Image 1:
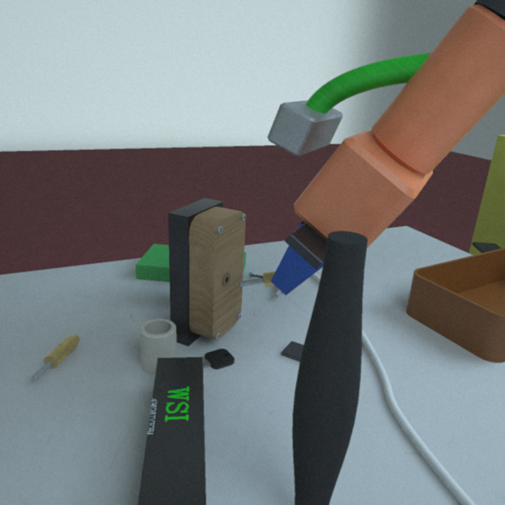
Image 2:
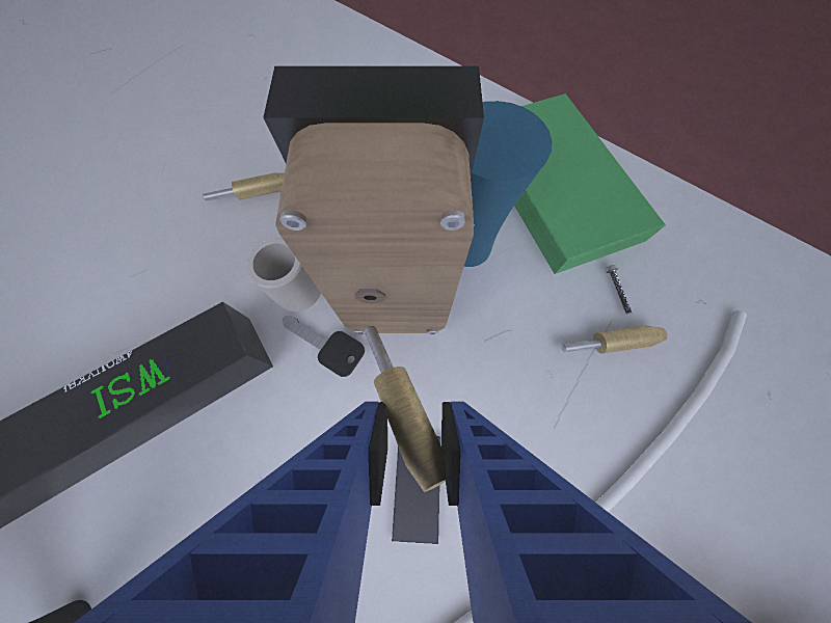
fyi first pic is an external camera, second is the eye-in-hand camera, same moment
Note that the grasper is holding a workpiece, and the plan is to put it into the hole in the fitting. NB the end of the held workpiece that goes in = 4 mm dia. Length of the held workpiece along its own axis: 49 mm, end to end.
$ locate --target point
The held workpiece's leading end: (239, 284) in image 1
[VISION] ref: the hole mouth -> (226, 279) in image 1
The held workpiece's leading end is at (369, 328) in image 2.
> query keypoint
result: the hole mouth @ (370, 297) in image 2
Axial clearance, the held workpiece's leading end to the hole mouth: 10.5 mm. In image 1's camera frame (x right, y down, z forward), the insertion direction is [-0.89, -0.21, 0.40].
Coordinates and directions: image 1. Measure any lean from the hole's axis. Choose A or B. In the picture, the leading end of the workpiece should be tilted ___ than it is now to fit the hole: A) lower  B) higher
B
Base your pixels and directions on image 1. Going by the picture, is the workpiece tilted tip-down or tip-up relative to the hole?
tip-down
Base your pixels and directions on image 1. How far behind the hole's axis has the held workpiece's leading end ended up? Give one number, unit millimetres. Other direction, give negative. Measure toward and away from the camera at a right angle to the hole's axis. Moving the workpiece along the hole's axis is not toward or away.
0.6
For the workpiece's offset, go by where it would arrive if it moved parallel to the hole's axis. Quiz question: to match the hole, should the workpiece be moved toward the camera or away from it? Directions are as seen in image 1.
Toward it
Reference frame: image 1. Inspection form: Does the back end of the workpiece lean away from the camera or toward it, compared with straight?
The back end leans 15° away from the camera.
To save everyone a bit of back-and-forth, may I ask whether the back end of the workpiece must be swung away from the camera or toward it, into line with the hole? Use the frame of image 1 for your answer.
Toward
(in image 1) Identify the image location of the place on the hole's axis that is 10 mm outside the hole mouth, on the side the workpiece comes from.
(239, 283)
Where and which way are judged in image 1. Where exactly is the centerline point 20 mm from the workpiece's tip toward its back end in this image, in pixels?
(267, 279)
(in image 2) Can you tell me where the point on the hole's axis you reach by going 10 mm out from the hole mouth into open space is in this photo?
(368, 326)
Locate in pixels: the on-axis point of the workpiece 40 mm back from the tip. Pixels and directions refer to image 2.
(421, 449)
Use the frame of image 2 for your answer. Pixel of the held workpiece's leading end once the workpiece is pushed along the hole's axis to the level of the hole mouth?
(371, 298)
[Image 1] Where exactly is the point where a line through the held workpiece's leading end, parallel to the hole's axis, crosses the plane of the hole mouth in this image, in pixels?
(226, 280)
